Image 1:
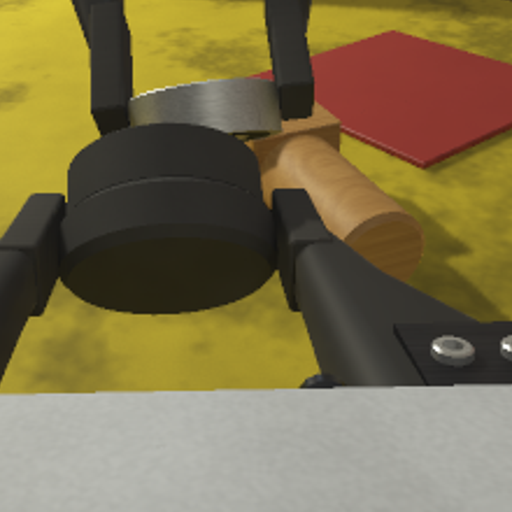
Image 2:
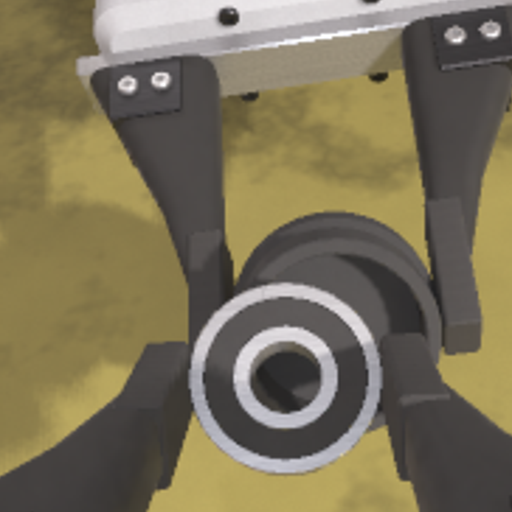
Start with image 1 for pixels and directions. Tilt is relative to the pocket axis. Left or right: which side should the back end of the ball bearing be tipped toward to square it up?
Right

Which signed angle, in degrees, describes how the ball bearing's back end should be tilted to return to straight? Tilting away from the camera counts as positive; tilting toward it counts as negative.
+28°

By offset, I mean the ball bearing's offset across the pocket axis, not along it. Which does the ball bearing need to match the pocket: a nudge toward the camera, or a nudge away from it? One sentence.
It needs a nudge toward the camera.

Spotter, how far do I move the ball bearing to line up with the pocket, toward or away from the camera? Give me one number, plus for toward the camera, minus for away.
+3.8 mm

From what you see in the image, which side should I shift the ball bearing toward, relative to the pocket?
The left
